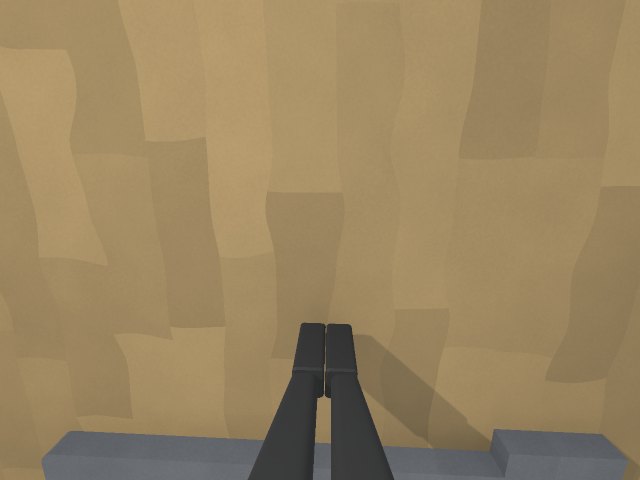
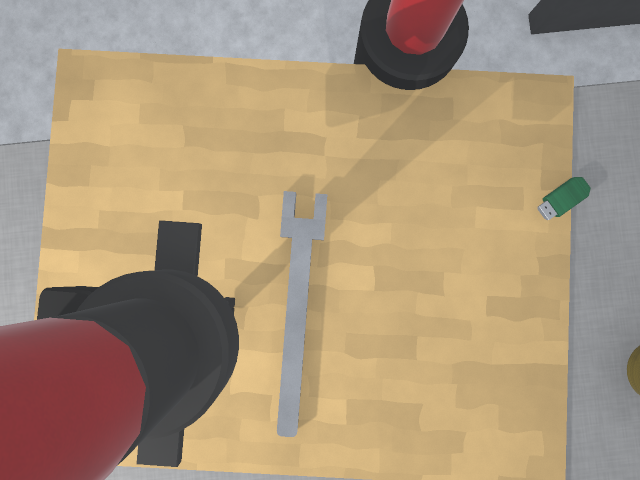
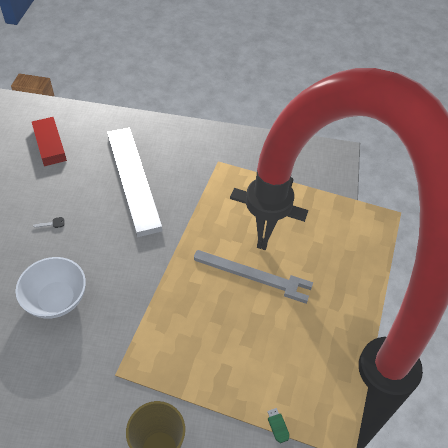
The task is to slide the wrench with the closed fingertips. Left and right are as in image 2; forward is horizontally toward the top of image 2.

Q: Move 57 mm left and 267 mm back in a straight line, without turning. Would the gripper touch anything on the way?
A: Yes.
